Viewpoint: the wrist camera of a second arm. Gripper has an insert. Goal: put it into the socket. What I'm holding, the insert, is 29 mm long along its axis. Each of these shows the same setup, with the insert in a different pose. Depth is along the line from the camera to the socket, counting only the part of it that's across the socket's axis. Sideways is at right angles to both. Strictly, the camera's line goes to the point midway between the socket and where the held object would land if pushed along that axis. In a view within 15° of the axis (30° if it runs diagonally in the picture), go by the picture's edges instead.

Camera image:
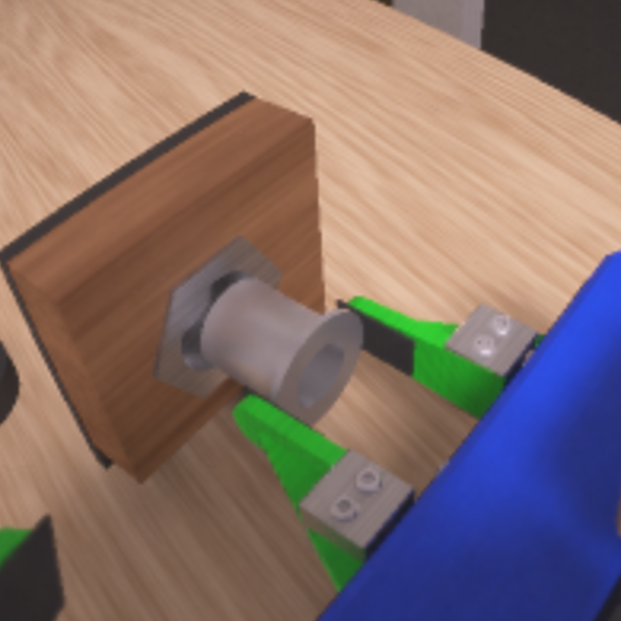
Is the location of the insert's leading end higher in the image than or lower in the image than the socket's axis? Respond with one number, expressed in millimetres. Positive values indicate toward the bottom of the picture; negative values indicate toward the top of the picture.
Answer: -2
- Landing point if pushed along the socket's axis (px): [225, 316]

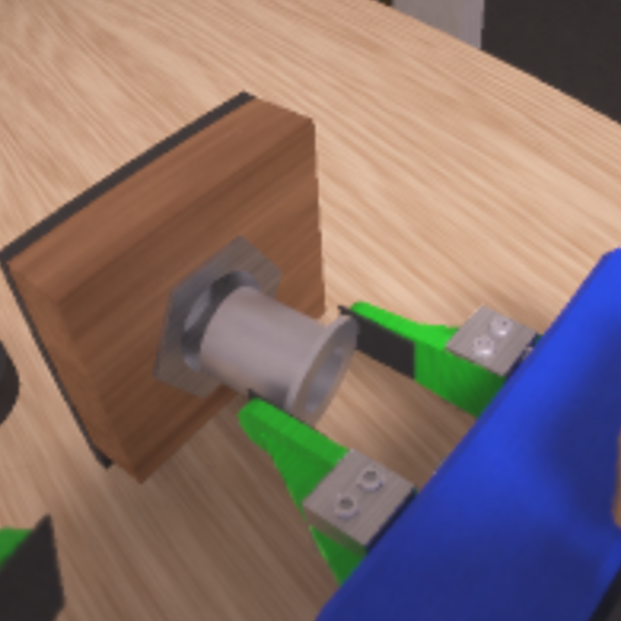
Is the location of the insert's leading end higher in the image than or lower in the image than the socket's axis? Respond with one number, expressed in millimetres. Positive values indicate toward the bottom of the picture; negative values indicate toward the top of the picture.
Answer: 1
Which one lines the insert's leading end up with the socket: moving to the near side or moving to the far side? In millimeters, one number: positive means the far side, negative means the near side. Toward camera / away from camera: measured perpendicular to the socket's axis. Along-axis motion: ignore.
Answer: 2
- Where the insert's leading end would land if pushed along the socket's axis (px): [216, 323]

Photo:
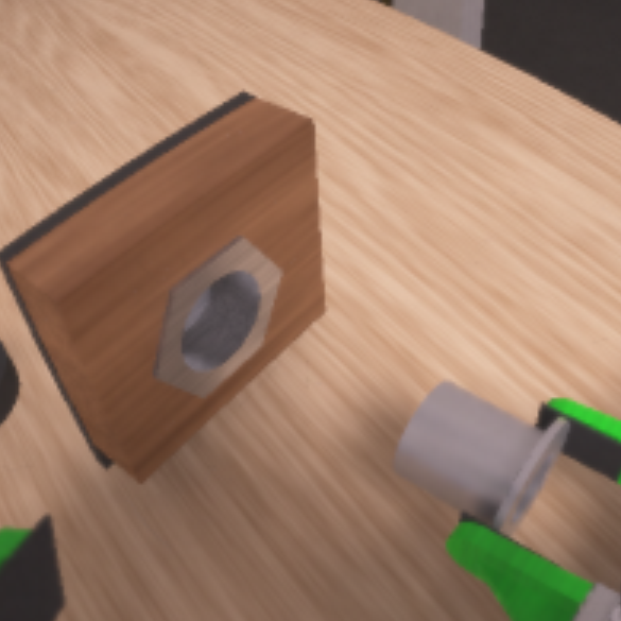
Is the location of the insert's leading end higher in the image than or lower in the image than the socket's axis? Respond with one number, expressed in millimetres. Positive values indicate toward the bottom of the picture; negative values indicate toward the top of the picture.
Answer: -4
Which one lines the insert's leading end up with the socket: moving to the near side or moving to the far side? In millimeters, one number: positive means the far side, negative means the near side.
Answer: -3
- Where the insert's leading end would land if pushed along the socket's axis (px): [234, 314]

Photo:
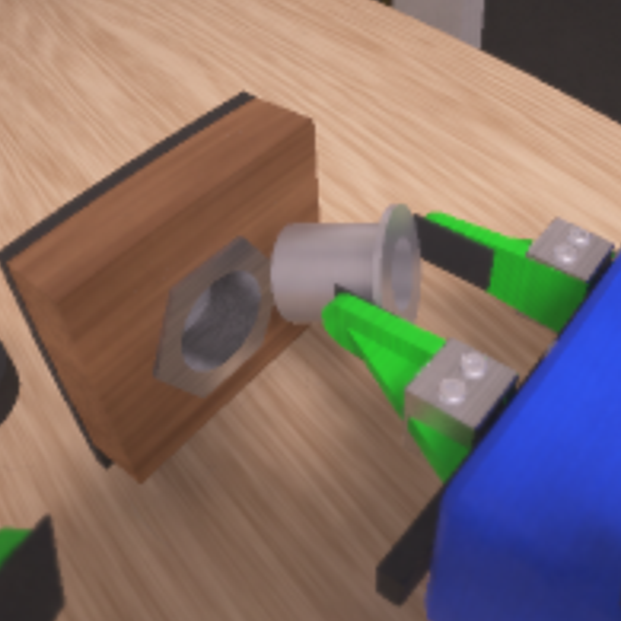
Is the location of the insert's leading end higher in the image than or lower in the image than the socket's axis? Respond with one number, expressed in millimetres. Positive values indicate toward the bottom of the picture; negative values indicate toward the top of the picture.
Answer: -21
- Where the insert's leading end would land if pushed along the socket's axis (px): [259, 254]

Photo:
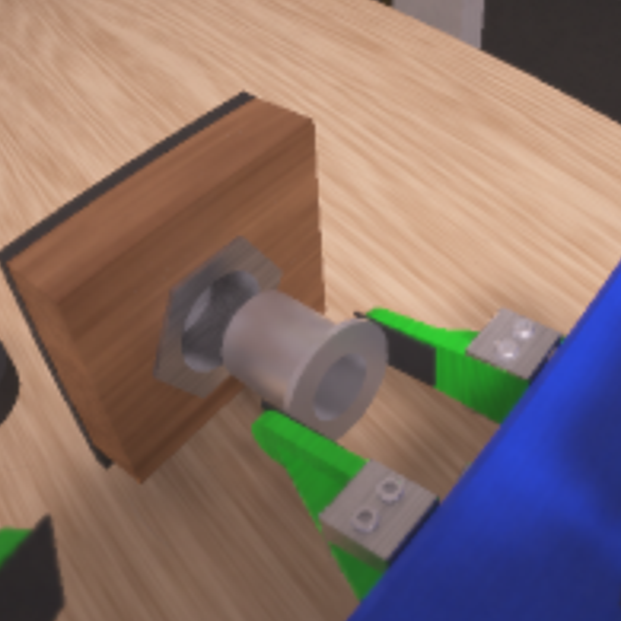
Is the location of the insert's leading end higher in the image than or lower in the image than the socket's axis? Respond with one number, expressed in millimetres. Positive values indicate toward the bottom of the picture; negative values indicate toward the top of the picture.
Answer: -2
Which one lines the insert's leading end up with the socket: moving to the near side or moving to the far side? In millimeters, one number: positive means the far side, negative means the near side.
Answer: -1
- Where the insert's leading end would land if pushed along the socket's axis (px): [229, 316]

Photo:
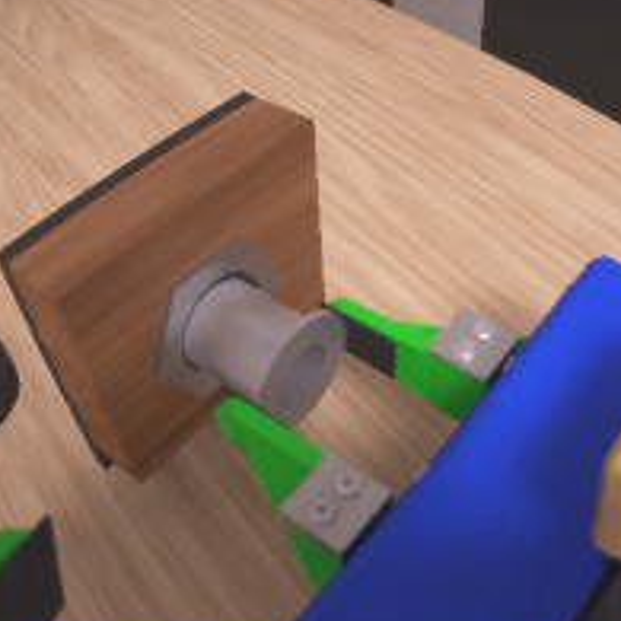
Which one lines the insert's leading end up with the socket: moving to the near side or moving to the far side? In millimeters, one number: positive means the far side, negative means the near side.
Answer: 2
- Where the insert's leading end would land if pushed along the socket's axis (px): [217, 321]

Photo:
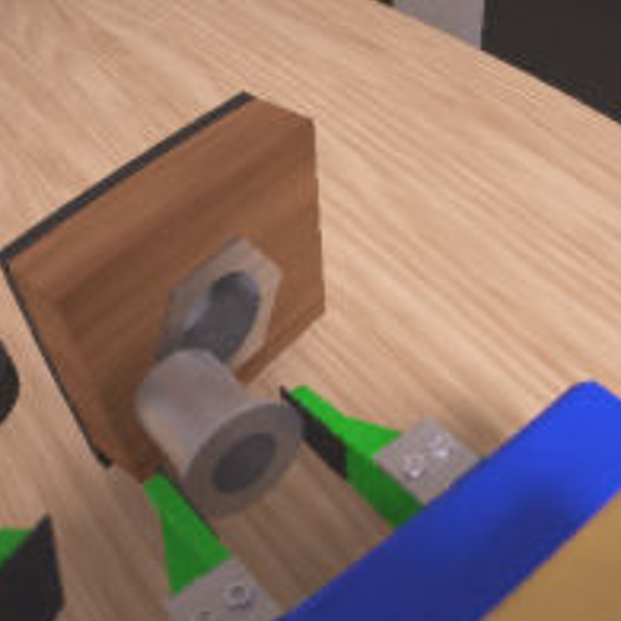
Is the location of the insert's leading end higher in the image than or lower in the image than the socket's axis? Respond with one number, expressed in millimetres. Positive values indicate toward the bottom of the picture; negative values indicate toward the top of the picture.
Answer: 21
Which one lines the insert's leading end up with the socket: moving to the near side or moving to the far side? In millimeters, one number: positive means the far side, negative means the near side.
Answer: 8
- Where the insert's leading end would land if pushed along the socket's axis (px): [163, 380]
